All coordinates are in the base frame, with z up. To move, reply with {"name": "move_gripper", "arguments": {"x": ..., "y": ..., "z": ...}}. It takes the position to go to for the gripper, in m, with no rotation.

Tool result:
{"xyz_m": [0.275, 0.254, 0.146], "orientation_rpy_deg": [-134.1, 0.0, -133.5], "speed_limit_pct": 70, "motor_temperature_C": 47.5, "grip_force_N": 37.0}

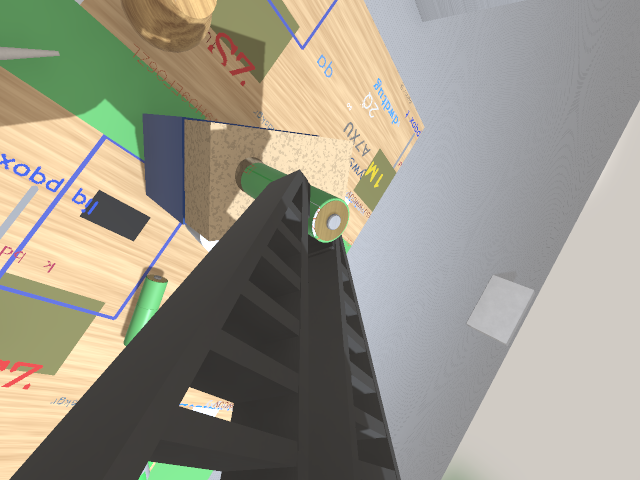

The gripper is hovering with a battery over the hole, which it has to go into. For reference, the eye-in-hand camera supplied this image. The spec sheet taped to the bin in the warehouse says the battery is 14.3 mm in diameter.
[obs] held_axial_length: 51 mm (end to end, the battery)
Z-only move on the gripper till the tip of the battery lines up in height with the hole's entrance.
{"name": "move_gripper", "arguments": {"x": 0.275, "y": 0.254, "z": 0.138}}
